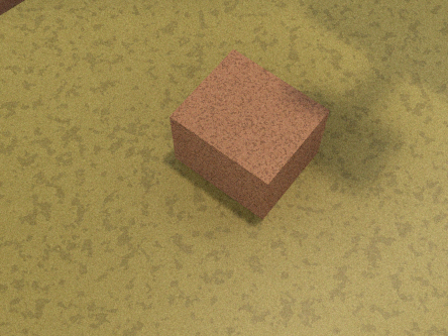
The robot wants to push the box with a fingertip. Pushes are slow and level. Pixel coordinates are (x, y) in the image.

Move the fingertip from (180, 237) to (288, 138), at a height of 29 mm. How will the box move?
It slides, and turns counterclockwise by about 50° (seen from above).
